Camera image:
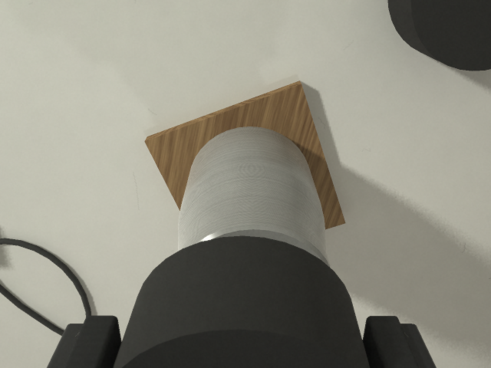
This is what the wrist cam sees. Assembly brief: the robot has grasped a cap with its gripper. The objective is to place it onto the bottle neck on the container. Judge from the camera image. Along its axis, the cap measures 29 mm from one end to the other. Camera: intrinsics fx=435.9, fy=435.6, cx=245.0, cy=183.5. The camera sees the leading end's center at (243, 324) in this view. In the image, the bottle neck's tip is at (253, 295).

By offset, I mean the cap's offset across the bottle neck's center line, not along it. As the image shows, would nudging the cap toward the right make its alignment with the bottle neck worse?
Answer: No
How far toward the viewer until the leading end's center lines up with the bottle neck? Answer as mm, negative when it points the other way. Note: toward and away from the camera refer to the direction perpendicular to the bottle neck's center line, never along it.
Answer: -10
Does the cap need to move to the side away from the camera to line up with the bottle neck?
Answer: Yes
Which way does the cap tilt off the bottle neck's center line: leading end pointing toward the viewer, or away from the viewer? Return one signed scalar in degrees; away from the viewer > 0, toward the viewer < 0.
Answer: -2
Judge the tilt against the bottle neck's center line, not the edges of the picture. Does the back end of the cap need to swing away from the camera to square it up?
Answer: No
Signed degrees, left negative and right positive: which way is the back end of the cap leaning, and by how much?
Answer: -2°
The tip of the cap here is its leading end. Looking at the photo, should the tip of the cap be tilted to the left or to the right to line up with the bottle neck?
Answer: To the left.
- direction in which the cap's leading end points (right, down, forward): [0.02, -0.48, 0.88]
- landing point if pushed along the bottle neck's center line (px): (243, 270)
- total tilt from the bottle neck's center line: 2 deg
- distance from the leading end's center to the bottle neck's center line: 11 mm
